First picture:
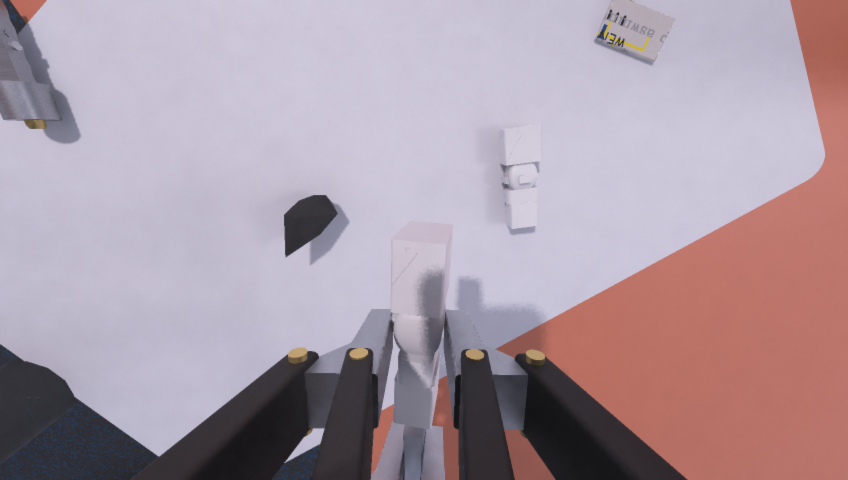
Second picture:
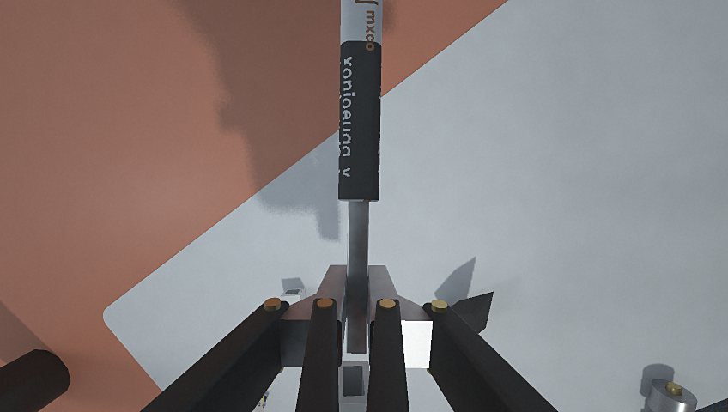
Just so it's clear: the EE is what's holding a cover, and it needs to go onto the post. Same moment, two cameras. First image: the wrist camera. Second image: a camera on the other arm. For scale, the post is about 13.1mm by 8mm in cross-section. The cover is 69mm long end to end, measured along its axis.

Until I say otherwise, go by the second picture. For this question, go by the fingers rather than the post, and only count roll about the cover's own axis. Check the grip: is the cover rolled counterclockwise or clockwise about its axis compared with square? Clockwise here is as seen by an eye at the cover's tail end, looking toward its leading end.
Clockwise

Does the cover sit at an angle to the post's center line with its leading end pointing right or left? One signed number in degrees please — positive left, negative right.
-1

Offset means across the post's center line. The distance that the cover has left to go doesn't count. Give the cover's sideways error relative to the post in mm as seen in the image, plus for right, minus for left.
-1.1 mm

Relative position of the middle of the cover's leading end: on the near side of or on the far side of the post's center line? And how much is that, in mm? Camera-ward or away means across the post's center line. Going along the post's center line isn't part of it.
Near side, 2.3 mm

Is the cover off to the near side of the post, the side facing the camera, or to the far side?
near

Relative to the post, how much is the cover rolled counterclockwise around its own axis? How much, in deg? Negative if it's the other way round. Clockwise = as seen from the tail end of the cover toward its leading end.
-4

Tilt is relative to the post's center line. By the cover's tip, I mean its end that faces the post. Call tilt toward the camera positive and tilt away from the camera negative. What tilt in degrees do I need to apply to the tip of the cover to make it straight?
-11°
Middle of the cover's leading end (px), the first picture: [416, 405]
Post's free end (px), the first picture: [415, 419]
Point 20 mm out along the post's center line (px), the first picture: [415, 388]
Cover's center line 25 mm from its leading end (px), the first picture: [419, 350]
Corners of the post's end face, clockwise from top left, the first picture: [408, 403], [426, 405], [422, 437], [402, 435]
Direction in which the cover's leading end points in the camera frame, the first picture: [-0.05, 0.96, 0.29]
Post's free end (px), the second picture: [356, 343]
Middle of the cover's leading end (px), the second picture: [353, 379]
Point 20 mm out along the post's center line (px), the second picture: [355, 392]
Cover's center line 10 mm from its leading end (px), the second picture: [352, 400]
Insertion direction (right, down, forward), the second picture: [0.02, -1.00, -0.03]
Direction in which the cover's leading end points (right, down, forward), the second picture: [0.03, -0.98, -0.22]
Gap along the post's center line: 13.2 mm
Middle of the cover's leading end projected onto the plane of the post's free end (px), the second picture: [353, 346]
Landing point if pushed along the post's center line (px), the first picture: [416, 425]

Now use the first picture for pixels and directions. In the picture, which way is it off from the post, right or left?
right

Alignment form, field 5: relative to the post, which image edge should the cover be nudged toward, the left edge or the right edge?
Left edge

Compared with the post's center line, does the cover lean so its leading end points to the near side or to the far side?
Near side

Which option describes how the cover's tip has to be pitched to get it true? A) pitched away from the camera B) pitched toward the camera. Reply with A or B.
A

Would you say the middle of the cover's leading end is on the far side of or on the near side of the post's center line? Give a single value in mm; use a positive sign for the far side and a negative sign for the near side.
-2.5
